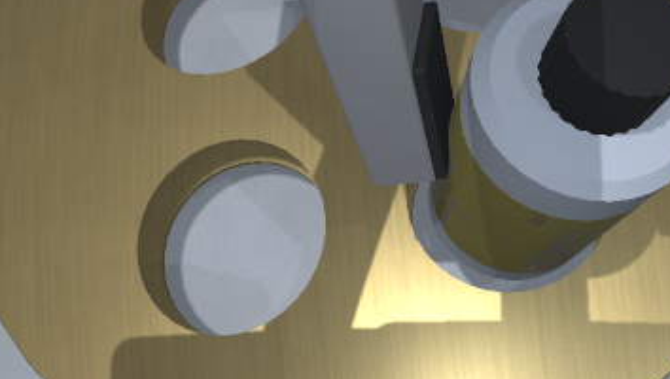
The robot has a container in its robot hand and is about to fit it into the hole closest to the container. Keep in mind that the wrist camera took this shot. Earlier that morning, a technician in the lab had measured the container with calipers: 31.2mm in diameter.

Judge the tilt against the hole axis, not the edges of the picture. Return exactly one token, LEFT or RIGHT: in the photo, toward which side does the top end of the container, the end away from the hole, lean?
RIGHT

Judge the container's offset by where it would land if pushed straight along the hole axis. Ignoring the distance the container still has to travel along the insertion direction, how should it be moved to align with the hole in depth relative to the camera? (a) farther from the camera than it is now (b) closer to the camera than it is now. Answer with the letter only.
a
